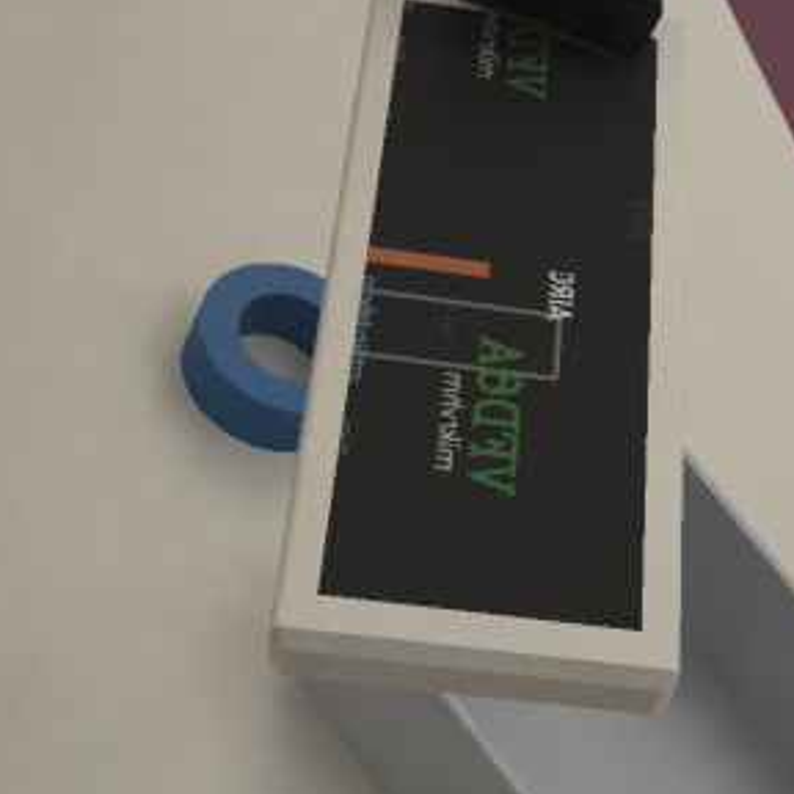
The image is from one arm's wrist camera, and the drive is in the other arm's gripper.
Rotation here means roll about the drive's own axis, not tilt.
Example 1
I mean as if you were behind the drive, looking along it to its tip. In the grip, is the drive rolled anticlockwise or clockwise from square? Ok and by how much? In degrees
clockwise, 16.2 deg

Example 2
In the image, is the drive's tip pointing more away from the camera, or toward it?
toward

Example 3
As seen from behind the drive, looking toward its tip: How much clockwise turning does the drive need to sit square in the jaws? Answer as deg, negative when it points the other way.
-16.2
